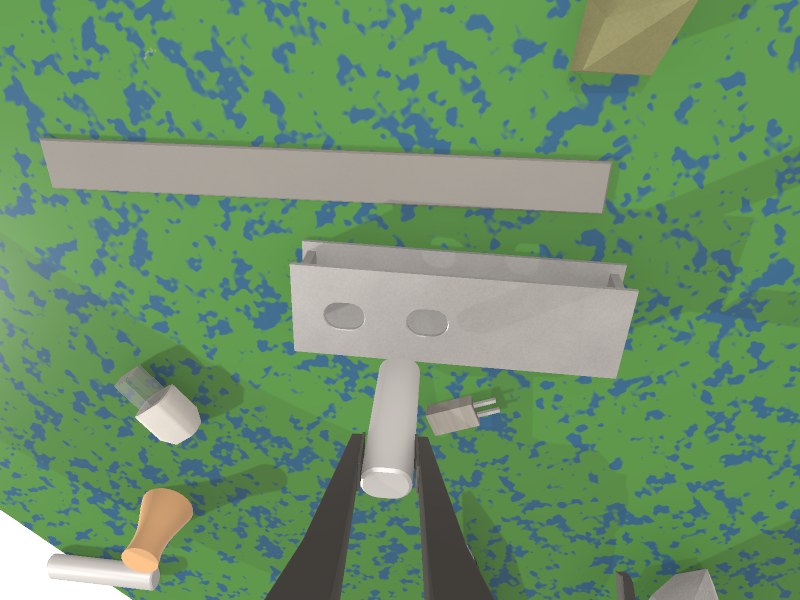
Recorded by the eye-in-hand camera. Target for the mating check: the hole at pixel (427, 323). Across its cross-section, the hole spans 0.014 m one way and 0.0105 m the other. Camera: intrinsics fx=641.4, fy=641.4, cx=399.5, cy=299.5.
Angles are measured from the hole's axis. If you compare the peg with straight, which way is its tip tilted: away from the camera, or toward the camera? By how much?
Away from the camera, 4.2 degrees

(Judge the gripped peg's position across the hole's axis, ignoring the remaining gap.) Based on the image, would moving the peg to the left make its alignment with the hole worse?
Yes

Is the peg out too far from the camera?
Yes
